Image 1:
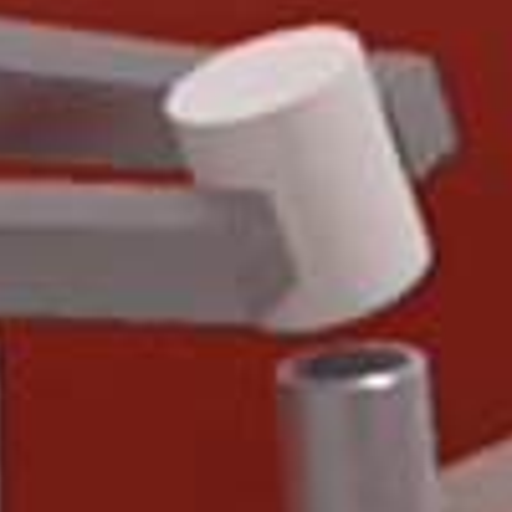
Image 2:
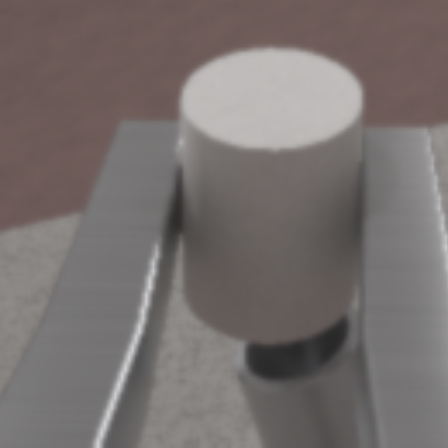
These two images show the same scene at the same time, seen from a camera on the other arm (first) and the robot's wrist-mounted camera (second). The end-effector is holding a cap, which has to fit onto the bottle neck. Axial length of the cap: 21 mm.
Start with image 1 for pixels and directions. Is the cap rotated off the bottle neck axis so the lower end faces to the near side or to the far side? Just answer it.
Far side
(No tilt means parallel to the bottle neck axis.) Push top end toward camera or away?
away
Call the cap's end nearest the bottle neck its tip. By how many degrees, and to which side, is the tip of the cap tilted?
13° to the right
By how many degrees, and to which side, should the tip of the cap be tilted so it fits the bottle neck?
13° to the left
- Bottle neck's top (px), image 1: [349, 363]
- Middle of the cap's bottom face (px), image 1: [336, 281]
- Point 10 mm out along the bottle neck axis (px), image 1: [339, 256]
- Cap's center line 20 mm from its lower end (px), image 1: [266, 86]
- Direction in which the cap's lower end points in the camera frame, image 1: [0.30, 0.87, 0.38]
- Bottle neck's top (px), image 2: [296, 339]
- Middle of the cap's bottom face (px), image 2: [270, 283]
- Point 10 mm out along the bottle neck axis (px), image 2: [267, 256]
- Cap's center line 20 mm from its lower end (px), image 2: [272, 106]
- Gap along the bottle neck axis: 7.6 mm
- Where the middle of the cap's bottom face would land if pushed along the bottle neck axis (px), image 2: [292, 346]
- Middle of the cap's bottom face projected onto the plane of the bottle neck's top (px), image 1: [344, 361]
